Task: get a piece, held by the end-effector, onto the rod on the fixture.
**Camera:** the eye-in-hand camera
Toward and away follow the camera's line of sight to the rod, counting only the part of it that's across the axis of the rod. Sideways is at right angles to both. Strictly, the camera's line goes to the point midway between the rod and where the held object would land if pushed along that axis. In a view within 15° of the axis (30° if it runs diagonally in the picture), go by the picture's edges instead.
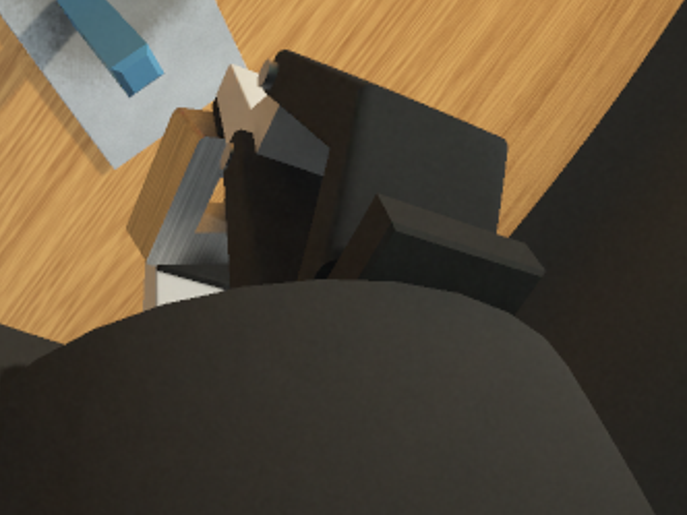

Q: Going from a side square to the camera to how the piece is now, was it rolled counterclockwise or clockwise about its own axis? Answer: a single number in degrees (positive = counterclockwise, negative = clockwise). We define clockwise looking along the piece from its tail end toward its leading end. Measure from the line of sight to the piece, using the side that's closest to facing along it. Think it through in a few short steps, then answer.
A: Across its leading end, its midline runs from x=183, y=232 to x=236, y=114
Square to the camera, that would run from x=153, y=220 to x=264, y=130
So it's rolled about 36° counterclockwise
Answer: 36
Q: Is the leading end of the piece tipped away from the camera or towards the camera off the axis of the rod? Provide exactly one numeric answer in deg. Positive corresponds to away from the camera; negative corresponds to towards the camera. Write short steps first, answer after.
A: If it were straight, the piece would be seen about 47° from end-on
It's seen about 47° from end-on
Its tail end leans 47 - 47 = 0°
Answer: 0
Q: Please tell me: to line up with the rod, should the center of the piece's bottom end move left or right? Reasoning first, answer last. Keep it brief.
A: Leading end at x=208, y=175, rod at x=140, y=74
Gap along the axis ≈ 46.5 mm
Pushed straight on, it lands at x=129, y=79
Its miss has a component of 11.5 px left
Scale that way ≈ 3.66 px/mm
Offset = 11.5 / 3.66 = 3.1 mm
Answer: right
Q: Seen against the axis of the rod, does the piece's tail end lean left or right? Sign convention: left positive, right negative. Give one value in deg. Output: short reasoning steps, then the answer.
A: Leading end at x=208, y=175
10 mm back along its center line: x=230, y=202
If it were straight, that would be at x=230, y=202
The difference has a component of 0.0 px right
At about 4.65 px/mm, that's 0.0 / 4.65 = 0.0 mm
Its tail end leans asin(0.0 / 10) = 0° that way
Answer: 0
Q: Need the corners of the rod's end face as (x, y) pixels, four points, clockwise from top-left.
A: x=121, y=72, x=146, y=54, x=159, y=75, x=134, y=93
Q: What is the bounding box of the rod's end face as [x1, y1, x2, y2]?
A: [121, 54, 159, 93]
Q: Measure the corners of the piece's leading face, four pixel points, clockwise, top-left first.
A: x=174, y=105, x=291, y=122, x=236, y=232, x=123, y=231
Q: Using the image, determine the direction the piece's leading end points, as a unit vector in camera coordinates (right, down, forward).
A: [-0.45, -0.54, 0.71]
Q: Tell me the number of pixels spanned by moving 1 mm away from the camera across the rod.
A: 2.9
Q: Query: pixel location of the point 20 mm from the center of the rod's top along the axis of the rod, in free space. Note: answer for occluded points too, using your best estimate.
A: x=171, y=110
